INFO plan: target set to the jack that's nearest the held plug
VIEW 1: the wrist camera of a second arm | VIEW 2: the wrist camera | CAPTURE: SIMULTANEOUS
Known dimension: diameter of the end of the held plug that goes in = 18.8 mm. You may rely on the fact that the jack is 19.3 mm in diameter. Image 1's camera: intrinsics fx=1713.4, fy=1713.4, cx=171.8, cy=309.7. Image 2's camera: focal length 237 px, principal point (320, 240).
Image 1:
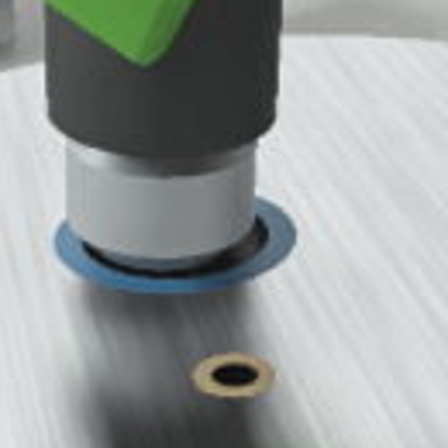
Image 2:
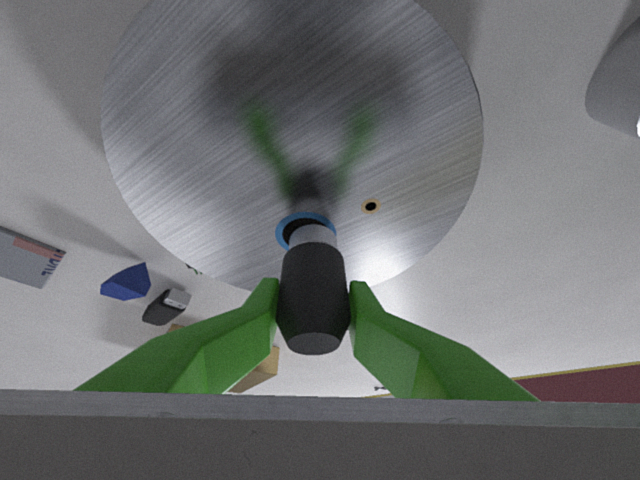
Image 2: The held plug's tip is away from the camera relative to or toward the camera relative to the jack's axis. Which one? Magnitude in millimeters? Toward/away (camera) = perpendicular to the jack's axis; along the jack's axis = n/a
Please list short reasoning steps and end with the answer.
Image 2: tip at (313, 238), jack at (305, 235)
Image 1: tip at (159, 238), jack at (175, 235)
Let g be the gap along the axis, d the offset away from image 2's camera, and s the offset to the right in image 2
s ≈ 3.1 mm
In image 2 it looks 0.9 mm out along the axis: 0.71 g + 0.71 d - 0.02 s = 0.9
In image 1 it looks -1.5 mm across the axis (right is positive): -0.92 d - 0.39 s = -1.5
Solving: g = 1.0 mm, d = 0.3 mm
Final answer: Away, 0.3 mm
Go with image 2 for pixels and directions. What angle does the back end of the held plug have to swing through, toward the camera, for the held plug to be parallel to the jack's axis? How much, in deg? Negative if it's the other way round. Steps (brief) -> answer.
Tip at (313, 238)
30 mm back along its center line: (313, 302)
If it were straight, that would be at (313, 305)
The difference has a component of 2.5 px toward the camera
At about 1.59 px/mm, that's 2.5 / 1.59 = 1.6 mm
Its back end leans asin(1.6 / 30) = 3° that way, so its tip points away from the camera
Final answer: -3
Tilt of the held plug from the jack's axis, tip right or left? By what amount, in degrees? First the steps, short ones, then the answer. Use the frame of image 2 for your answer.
Tip at (313, 238)
30 mm back along its center line: (313, 302)
If it were straight, that would be at (313, 305)
The difference has a component of 0.3 px left
At about 3.16 px/mm, that's 0.3 / 3.16 = 0.1 mm
Its back end leans asin(0.1 / 30) = 0° that way
Final answer: 0°
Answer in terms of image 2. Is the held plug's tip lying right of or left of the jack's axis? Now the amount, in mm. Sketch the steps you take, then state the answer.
Tip at (313, 238), jack at (305, 235)
Gap along the axis ≈ 1.1 mm
Pushed straight in, it lands at (313, 236)
Its miss has a component of 7.5 px right
Scale that way ≈ 2.45 px/mm
Offset = 7.5 / 2.45 = 3.1 mm
Final answer: Right, 3.1 mm
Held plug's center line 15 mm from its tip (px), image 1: (162, 100)
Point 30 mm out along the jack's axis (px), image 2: (304, 301)
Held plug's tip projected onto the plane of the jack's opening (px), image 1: (160, 248)
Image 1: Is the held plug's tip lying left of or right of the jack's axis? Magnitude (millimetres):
Left, 1.5 mm
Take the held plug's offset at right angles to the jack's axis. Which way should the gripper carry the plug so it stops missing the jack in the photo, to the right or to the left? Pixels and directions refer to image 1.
It should carry it to the right.
